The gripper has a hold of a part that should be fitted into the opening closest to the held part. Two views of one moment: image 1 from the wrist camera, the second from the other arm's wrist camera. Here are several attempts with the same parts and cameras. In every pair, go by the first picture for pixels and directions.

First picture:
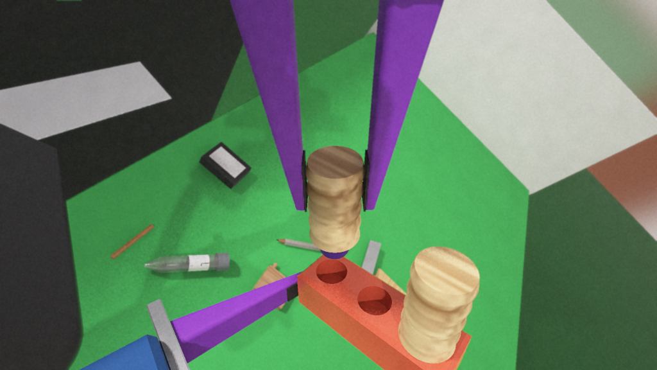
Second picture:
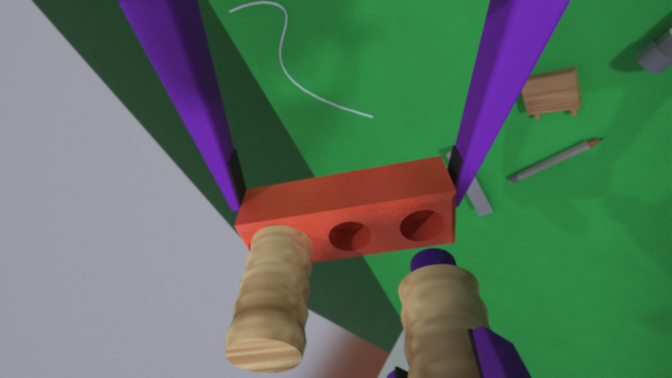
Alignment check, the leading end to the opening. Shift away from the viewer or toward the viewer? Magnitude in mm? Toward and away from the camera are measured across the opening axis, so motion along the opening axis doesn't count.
toward, 1.9 mm
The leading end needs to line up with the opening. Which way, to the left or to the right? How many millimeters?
left, 1.2 mm
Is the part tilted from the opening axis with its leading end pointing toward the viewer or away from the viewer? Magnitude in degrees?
away, 6°
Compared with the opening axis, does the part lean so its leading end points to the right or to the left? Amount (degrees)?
0°

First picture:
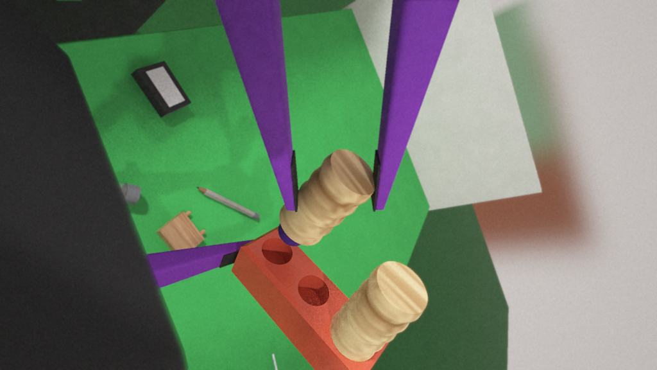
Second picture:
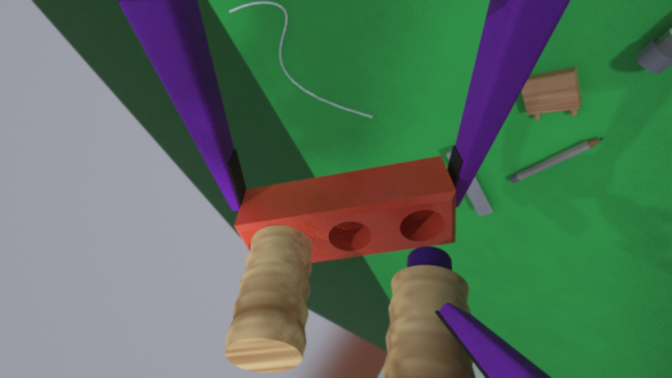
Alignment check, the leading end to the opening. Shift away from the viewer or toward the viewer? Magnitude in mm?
toward, 3.7 mm
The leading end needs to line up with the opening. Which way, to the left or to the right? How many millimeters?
left, 1.8 mm
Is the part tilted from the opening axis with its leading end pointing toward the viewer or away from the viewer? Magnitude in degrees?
away, 5°
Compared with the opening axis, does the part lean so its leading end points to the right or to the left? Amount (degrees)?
left, 11°

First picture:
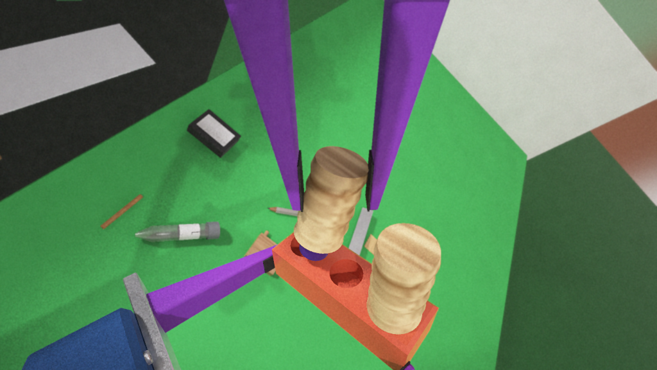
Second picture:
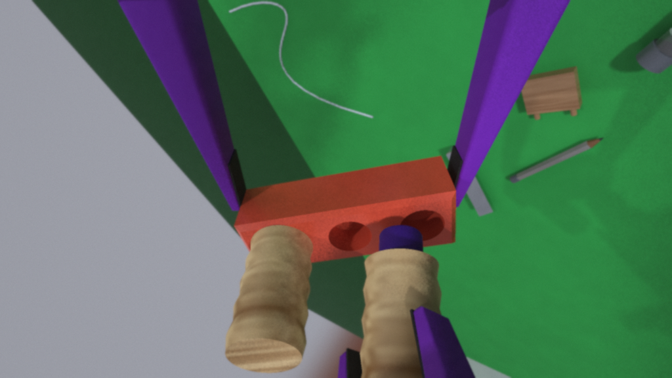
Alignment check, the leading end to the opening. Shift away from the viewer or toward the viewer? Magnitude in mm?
away, 7.4 mm
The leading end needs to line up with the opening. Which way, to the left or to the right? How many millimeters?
left, 3.3 mm
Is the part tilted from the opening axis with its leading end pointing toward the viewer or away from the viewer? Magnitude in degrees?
toward, 2°
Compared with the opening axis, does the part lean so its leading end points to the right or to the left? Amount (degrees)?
left, 15°

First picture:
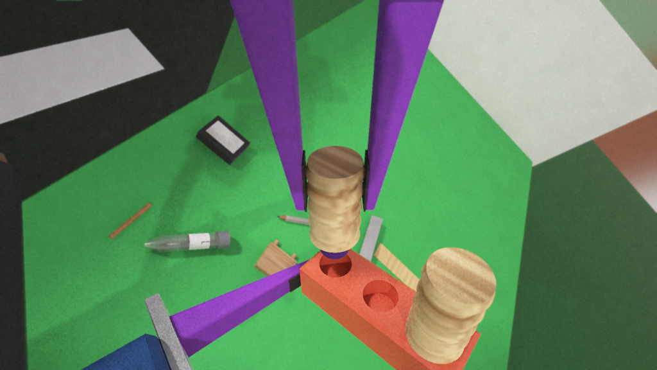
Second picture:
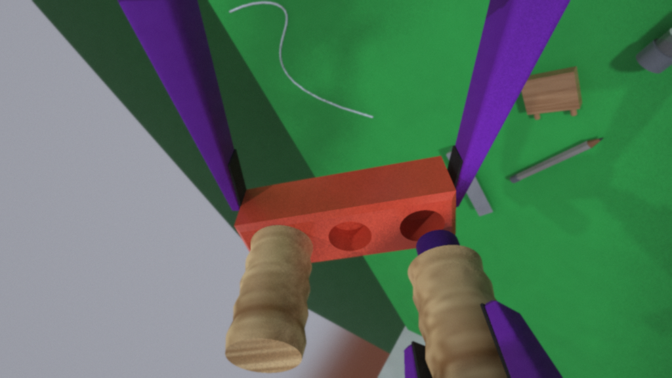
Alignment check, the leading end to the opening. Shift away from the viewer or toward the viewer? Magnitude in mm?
toward, 4.6 mm
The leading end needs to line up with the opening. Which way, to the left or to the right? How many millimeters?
right, 0.6 mm
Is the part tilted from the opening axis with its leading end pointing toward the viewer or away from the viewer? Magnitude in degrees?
0°
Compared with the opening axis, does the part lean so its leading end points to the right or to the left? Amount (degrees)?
0°

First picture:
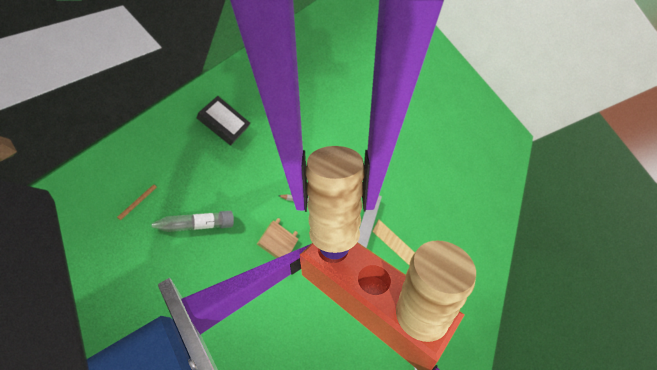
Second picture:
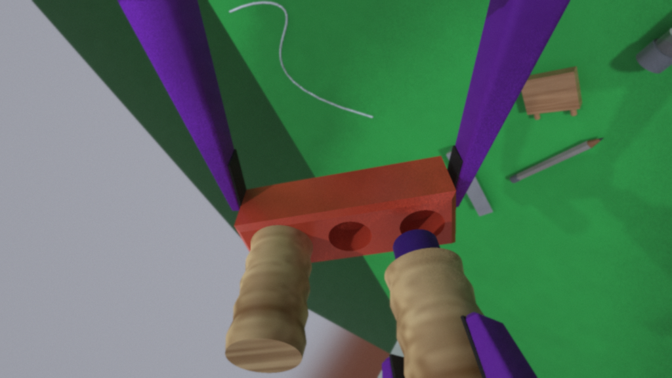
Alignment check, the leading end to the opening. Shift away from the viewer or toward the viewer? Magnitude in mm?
away, 5.6 mm
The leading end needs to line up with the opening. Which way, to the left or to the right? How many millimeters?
left, 0.7 mm
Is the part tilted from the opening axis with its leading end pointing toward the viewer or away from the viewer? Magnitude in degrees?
toward, 5°
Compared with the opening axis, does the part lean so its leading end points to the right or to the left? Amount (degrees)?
0°
